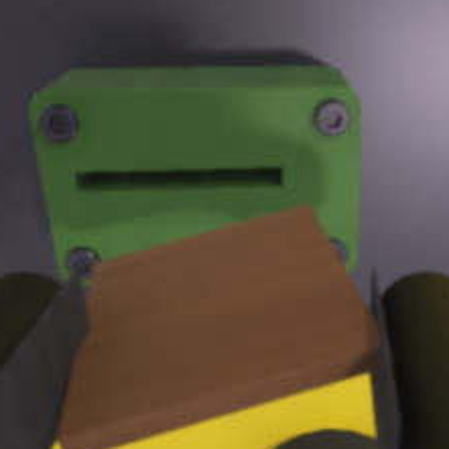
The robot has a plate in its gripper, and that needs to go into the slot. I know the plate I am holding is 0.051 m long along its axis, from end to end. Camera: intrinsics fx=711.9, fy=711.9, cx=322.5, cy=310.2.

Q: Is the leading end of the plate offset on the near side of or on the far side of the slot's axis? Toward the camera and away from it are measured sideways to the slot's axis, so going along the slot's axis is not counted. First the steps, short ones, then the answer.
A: Leading end at (206, 240), slot at (179, 180)
Gap along the axis ≈ 15.9 mm
Pushed straight in, it lands at (211, 210)
Its miss has a component of 21.5 px to the far side
Scale that way ≈ 4.92 px/mm
Offset = 21.5 / 4.92 = 4.4 mm
Answer: Far side
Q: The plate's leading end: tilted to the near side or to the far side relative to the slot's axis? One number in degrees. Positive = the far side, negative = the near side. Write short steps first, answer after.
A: If it were straight, the plate would be seen about 22° from end-on
It's seen about 21° from end-on
Its back end leans 22 - 21 = 1° to the near side, so its leading end points to the far side
Answer: +1
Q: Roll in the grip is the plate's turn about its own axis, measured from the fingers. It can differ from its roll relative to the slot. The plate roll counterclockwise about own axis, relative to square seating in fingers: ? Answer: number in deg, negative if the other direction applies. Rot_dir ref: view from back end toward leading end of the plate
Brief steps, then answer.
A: Across its leading end, its midline runs from (98, 270) to (311, 211)
Square in the fingers, that would run from (92, 248) to (313, 232)
So it's rolled about 12° counterclockwise
Answer: +12
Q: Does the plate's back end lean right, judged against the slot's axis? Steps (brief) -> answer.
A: Leading end at (206, 240)
50 mm back along its center line: (228, 398)
If it were straight, that would be at (180, 404)
The difference has a component of 45.6 px right
At about 8.79 px/mm, that's 45.6 / 8.79 = 5.2 mm
Its back end leans asin(5.2 / 50) = 6° that way, so its leading end points left
Answer: Yes
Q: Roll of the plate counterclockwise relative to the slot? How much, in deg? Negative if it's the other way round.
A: +12
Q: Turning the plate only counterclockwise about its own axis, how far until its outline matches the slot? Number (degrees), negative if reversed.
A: -12
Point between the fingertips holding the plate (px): (229, 318)
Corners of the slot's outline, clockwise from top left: (73, 172), (282, 167), (282, 187), (76, 192)
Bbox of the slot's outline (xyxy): [73, 167, 282, 192]
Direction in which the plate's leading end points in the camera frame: [-0.19, -0.45, 0.87]
